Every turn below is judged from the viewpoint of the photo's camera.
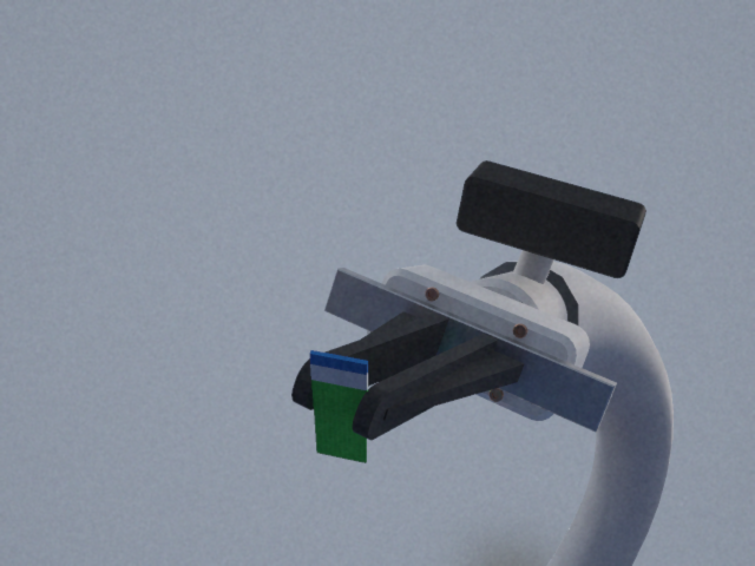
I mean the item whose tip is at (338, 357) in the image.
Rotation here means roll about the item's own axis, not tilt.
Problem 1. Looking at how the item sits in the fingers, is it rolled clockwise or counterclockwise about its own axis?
counterclockwise
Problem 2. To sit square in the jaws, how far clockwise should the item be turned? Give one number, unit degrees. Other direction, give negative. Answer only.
17
